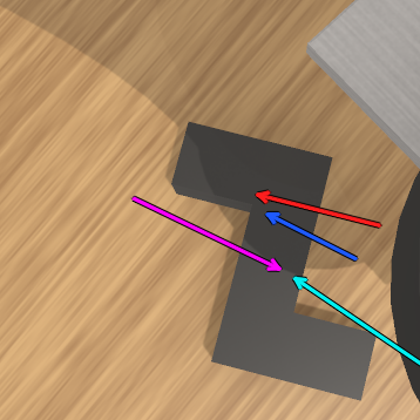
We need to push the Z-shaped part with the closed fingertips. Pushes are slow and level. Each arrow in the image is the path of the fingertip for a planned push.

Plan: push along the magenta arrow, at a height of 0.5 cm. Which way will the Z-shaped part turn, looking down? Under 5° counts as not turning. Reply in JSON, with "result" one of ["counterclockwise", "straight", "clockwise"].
{"result": "straight"}
